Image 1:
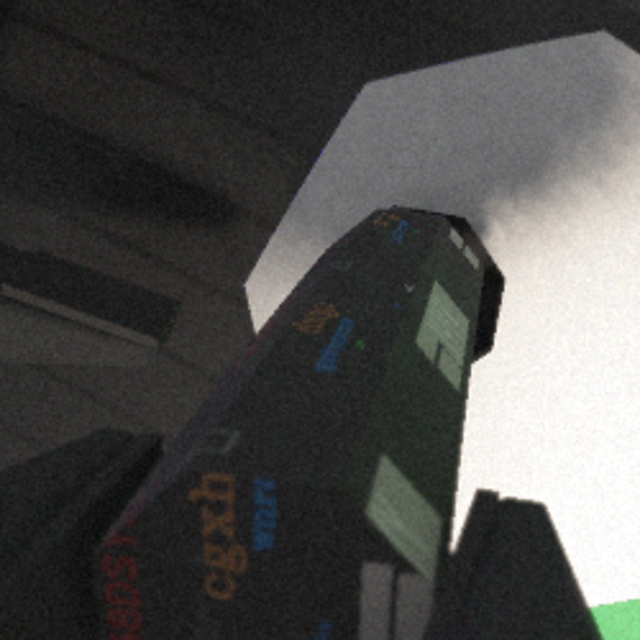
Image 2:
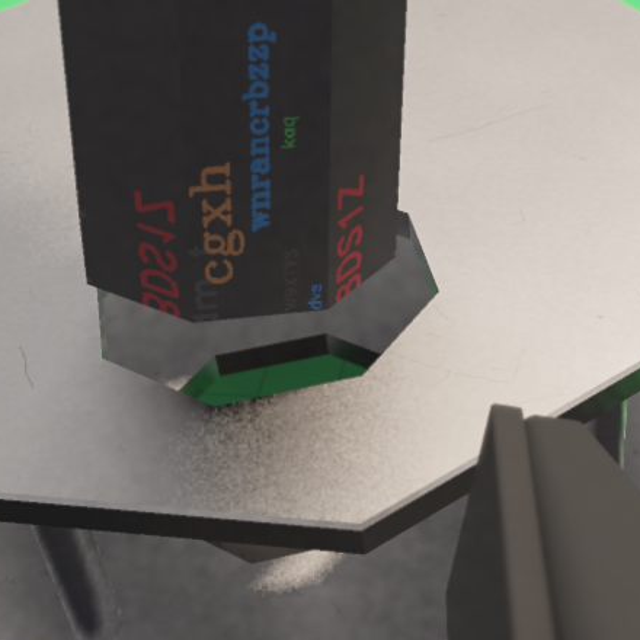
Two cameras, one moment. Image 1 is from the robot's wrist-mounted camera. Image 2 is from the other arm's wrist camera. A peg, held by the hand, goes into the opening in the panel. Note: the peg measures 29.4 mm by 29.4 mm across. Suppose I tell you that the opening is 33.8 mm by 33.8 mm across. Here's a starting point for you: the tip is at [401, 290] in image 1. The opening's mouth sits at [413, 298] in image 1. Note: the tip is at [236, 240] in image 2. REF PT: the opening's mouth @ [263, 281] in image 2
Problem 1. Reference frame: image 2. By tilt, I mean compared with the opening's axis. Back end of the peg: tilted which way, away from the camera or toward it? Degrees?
Away from the camera, 8°
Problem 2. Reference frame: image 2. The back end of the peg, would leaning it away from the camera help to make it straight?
No
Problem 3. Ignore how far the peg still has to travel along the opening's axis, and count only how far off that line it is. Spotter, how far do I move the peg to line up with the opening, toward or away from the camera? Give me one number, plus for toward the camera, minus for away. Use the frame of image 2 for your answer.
-1.2 mm
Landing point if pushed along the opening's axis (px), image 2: [246, 292]
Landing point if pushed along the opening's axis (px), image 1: [409, 287]
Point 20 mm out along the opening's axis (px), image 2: [233, 114]
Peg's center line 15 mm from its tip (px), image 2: [231, 96]
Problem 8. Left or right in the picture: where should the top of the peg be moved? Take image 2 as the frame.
Left
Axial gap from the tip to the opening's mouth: 6.6 mm
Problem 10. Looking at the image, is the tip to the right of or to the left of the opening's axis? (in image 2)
Left
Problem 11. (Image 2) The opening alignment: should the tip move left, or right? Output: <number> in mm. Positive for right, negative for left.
2.0
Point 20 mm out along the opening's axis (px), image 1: [388, 309]
